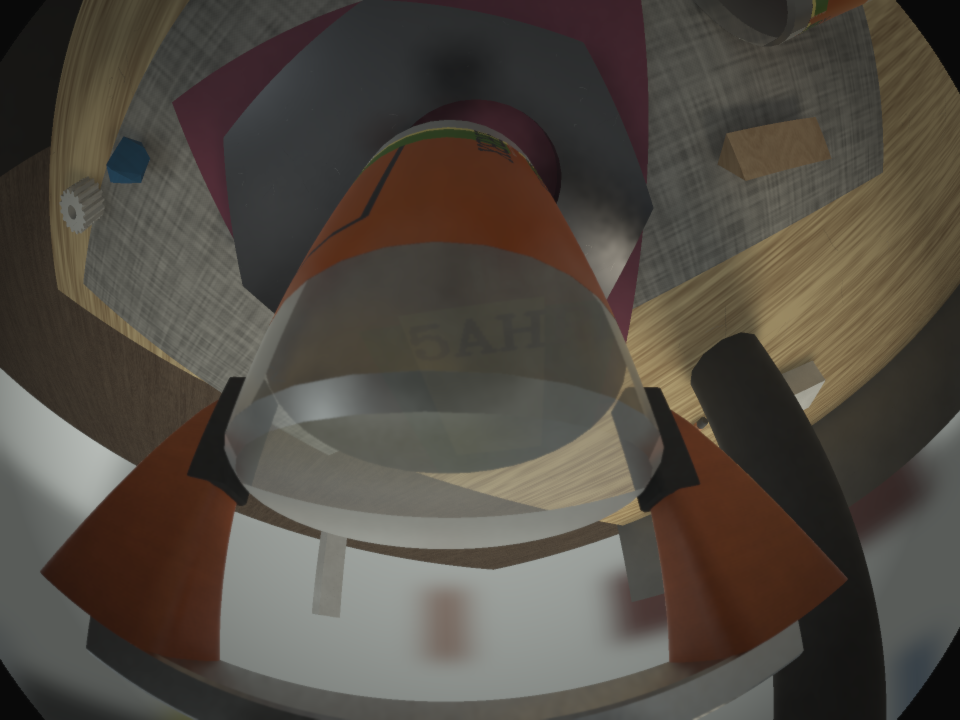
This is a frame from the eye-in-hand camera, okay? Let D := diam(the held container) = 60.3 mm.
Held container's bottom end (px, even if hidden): (449, 207)
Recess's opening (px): (476, 183)
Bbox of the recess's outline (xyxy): [389, 99, 561, 257]
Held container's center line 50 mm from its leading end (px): (446, 305)
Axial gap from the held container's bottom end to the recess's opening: 14 mm
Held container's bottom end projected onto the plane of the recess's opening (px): (450, 194)
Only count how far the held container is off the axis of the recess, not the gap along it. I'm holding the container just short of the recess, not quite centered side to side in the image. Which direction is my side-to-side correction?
Rightward.
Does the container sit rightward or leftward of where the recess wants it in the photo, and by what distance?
Leftward, 9 mm
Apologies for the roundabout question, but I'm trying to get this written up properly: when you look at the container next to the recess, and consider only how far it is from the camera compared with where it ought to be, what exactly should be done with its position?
Move it closer to the camera
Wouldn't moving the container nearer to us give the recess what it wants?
Yes
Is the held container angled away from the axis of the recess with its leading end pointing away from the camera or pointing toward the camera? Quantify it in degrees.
Toward, 3.2°
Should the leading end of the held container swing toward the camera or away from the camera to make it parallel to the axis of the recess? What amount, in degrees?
Away, 3.2°
